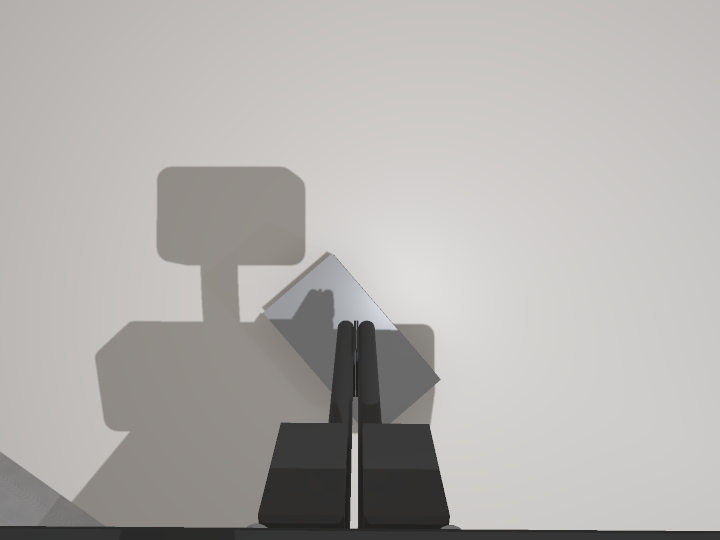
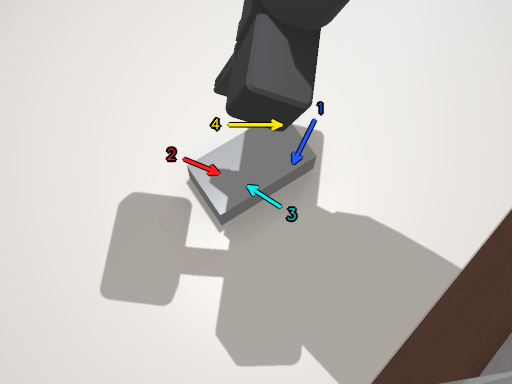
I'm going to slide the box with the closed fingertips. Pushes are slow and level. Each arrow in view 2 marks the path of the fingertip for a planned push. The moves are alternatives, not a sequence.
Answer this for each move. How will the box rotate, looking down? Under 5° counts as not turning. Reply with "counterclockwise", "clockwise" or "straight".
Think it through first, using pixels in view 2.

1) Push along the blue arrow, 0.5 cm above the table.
Center of mass: (251, 167)
Path: (314, 120) to (293, 162)
Looking along the push, its line passes 3.7 cm left of the center of mass.
Pushing on the left turns it clockwise.
Answer: clockwise

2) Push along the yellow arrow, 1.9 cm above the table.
Center of mass: (251, 167)
Path: (229, 124) to (280, 124)
Looking along the push, its line passes 5.0 cm left of the center of mass.
Pushing on the left turns it clockwise.
Answer: clockwise
